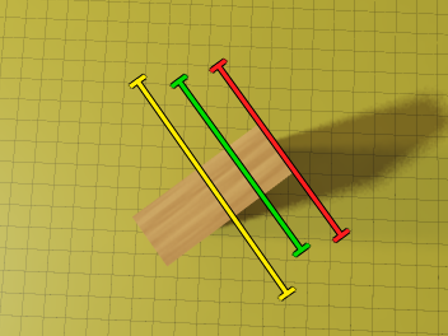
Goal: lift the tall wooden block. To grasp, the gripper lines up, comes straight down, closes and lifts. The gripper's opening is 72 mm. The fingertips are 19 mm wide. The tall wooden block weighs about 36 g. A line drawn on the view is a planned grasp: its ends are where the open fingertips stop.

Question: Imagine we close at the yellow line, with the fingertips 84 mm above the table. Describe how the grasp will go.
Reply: It's held firmly, and lifts cleanly.
